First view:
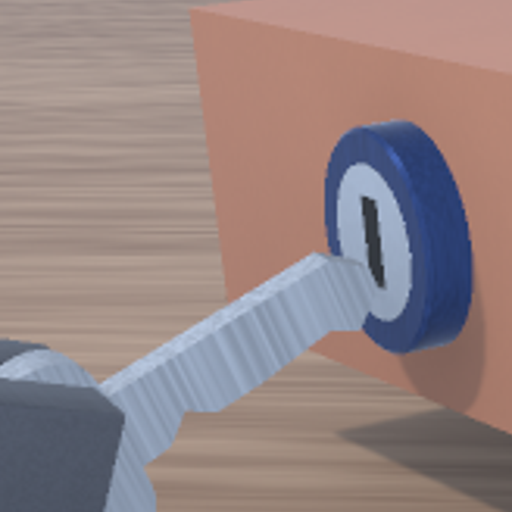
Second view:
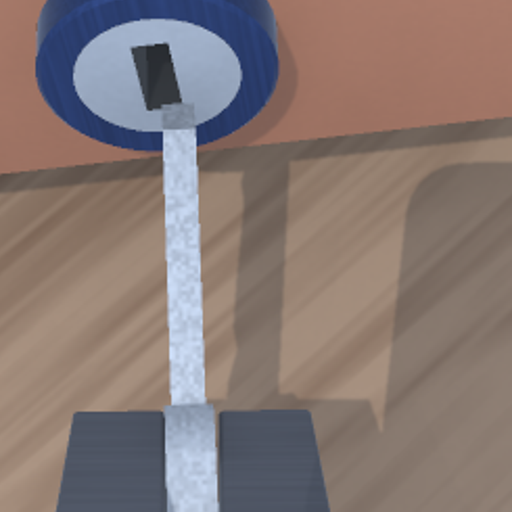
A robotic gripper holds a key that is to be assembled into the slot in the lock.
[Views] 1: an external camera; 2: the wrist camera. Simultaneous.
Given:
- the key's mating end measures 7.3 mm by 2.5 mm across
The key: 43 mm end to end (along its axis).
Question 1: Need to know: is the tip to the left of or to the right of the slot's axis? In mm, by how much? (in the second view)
Right, 1.6 mm
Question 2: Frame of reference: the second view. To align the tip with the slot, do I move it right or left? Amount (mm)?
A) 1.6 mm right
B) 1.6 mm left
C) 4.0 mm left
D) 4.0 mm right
B
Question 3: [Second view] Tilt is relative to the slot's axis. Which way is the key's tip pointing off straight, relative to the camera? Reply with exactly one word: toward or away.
toward
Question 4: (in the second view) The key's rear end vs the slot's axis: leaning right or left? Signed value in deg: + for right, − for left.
+0.9
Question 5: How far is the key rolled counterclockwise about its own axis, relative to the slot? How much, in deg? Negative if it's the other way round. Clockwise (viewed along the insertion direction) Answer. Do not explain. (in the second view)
-8.4
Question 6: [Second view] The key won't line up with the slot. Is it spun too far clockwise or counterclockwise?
It's spun 8.4° too far clockwise.
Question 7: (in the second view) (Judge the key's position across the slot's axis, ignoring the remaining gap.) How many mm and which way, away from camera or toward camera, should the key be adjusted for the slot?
2.0 mm toward the camera.
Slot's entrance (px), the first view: [373, 242]
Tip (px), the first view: [367, 274]
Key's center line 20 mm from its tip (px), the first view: [167, 398]
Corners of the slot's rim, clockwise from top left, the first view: [360, 194], [376, 199], [386, 290], [370, 284]
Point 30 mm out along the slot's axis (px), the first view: [32, 307]
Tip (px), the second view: [177, 108]
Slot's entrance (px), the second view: [157, 77]
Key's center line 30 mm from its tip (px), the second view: [190, 484]
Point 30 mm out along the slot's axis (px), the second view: [160, 403]
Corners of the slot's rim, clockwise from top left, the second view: [130, 46], [168, 42], [183, 106], [147, 110]
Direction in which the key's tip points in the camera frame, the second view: [-0.03, -0.97, 0.23]
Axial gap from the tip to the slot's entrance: 1.5 mm
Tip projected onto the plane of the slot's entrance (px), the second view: [177, 93]
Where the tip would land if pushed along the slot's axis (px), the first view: [383, 270]
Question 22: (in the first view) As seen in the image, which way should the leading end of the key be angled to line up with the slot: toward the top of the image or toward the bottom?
bottom
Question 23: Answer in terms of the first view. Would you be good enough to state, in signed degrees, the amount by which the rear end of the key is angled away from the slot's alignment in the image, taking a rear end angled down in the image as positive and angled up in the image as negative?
+19.6°
